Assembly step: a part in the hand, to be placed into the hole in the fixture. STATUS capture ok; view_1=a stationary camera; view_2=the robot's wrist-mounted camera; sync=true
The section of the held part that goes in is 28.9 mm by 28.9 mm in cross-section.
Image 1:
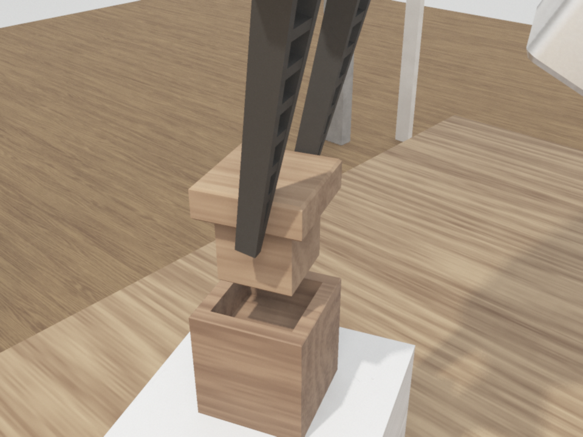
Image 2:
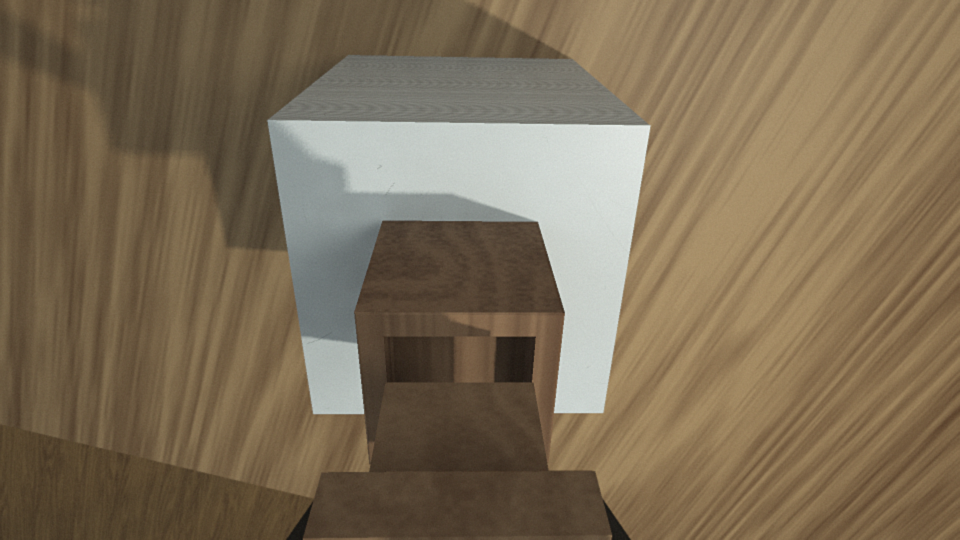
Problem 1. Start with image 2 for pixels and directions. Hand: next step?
It's lined up and straight, so guide it straight in.
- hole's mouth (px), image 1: (268,296)
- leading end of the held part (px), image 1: (270,268)
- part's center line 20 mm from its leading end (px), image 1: (269,222)
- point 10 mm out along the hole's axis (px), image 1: (267,275)
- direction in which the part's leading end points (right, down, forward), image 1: [0.00, 0.87, 0.50]
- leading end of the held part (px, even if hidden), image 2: (459,433)
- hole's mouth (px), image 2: (459,395)
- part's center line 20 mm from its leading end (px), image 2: (459,514)
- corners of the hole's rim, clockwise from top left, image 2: (383,336), (535,336), (526,447), (391,448)
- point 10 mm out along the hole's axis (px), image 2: (459,426)
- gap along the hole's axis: 13.1 mm
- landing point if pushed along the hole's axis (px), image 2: (459,391)
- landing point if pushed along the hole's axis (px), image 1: (270,297)
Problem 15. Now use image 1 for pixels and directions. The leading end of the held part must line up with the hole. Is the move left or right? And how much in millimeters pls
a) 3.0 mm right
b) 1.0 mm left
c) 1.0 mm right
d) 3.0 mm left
b
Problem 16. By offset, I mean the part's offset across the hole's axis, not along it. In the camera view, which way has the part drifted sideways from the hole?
To the right
